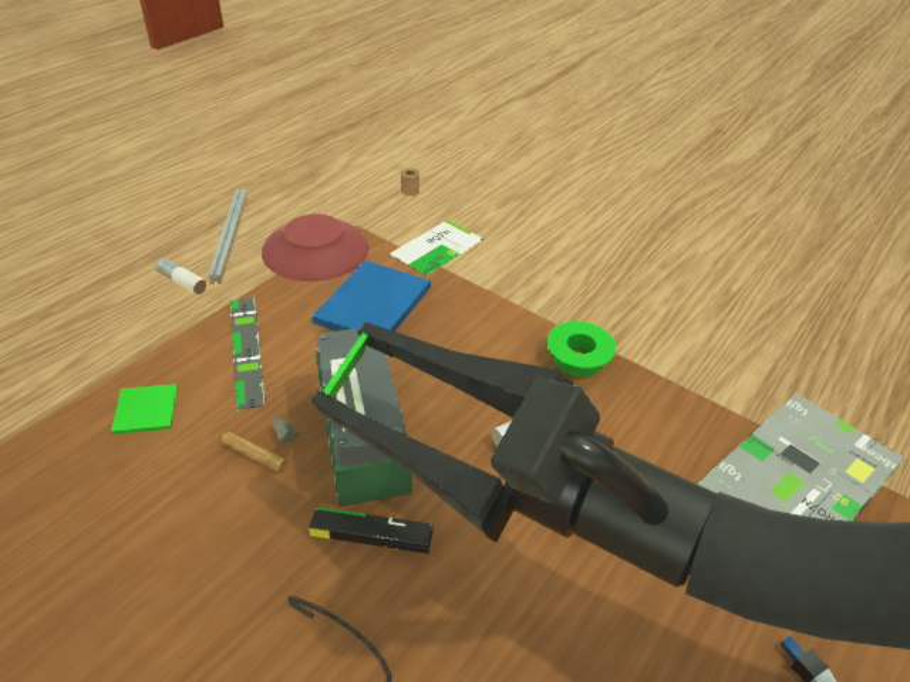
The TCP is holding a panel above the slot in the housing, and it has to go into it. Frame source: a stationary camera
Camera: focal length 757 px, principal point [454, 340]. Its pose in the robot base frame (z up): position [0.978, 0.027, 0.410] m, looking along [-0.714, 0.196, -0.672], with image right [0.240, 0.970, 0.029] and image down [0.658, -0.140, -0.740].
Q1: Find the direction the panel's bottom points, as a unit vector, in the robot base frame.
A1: [-0.53, -0.02, -0.85]
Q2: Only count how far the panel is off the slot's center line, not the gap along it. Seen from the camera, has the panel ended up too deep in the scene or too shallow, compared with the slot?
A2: Too shallow
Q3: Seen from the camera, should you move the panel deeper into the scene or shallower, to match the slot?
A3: Deeper
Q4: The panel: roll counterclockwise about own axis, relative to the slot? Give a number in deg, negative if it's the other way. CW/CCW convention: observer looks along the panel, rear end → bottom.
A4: -41
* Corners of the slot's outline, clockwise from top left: [338, 364], [346, 363], [356, 410], [347, 411]
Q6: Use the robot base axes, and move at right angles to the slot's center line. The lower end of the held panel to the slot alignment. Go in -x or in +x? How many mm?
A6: -x, 4.0 mm
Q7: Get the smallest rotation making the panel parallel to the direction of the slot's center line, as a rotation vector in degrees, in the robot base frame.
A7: [1, -32, 0]
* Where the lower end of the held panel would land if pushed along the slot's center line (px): [344, 391]
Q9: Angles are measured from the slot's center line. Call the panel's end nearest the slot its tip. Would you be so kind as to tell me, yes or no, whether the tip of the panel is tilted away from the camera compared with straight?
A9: Yes
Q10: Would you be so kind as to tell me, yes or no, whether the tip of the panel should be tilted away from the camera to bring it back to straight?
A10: No
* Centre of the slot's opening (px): [347, 386]
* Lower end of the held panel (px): [343, 379]
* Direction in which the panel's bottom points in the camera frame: [-0.17, 0.28, 0.95]
